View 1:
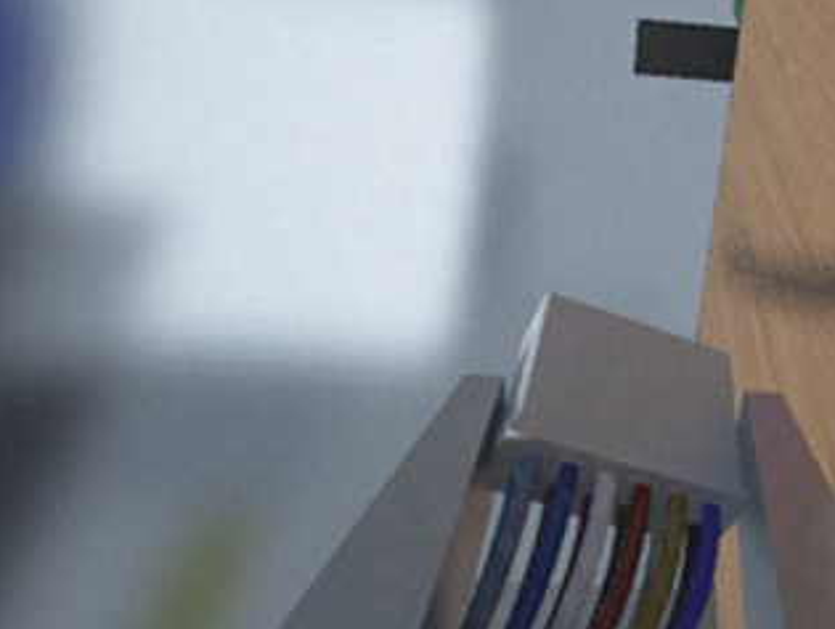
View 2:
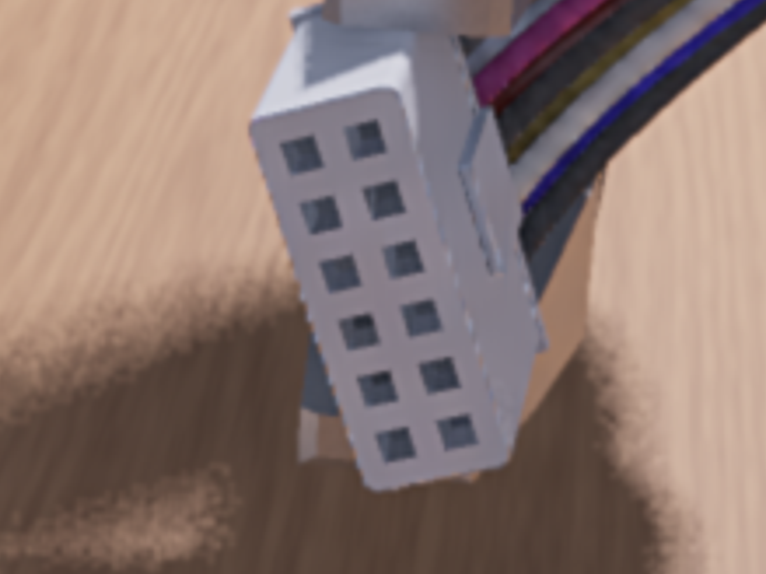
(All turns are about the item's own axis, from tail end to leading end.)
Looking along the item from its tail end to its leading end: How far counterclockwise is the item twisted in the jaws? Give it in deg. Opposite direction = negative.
-20

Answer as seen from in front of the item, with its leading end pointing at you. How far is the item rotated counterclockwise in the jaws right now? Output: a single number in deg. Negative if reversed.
20
